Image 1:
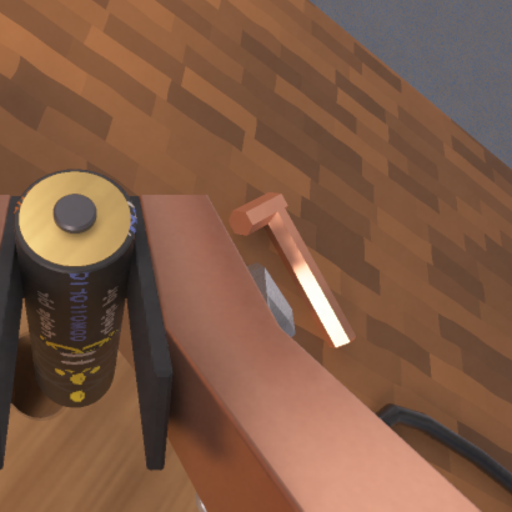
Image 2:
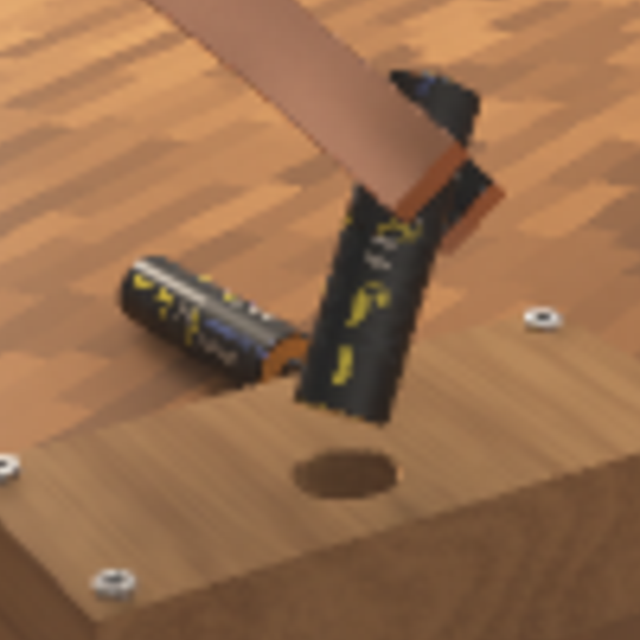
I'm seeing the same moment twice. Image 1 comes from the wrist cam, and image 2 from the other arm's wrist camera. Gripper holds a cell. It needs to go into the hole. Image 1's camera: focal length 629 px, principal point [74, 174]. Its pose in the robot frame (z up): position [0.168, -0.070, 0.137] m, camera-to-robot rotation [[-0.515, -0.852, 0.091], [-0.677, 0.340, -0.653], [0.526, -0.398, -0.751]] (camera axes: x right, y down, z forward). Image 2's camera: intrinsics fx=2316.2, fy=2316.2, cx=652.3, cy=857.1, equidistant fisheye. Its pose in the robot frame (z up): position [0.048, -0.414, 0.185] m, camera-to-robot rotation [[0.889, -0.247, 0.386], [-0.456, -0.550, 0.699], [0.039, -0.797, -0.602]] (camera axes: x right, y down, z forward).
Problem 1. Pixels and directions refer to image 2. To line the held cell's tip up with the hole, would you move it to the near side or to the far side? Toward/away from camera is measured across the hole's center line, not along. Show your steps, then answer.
Image 2: leading end at [339, 415], hole at [346, 473]
Image 1: leading end at [74, 367], hole at [39, 374]
Let g be the gap along the axis, d the offset away from image 2's camera, and s the offset to the right in image 2
s ≈ -0.7 mm
In image 2 it looks 8.3 mm out along the axis: 0.89 g + 0.46 d = 8.3
In image 1 it looks 6.3 mm out along the axis: 0.5 g - 0.86 d + 0.05 s = 6.3
Solving: g = 10.1 mm, d = -1.5 mm
Answer: Far side

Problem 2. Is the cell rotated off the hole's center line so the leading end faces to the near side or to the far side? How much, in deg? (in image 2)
28° to the near side

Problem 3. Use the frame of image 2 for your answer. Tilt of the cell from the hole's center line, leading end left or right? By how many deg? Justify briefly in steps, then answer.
Leading end at [339, 415]
50 mm back along its center line: [435, 84]
If it were straight, that would be at [331, 83]
The difference has a component of 108.0 px right
At about 7.22 px/mm, that's 108.0 / 7.22 = 15.0 mm
Its tail end leans asin(15.0 / 50) = 17° that way, so its leading end points left
Answer: 17° left
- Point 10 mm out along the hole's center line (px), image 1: [67, 365]
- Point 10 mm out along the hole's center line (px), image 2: [344, 411]
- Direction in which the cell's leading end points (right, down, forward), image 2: [-0.27, 0.96, 0.11]
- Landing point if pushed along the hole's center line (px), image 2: [341, 477]
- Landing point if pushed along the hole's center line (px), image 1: [47, 376]

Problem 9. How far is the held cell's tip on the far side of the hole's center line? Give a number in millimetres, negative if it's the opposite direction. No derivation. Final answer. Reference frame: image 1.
+1.4

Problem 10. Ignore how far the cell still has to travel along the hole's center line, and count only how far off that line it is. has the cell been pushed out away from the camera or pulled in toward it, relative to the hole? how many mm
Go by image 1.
pushed out away from the camera, 1.4 mm
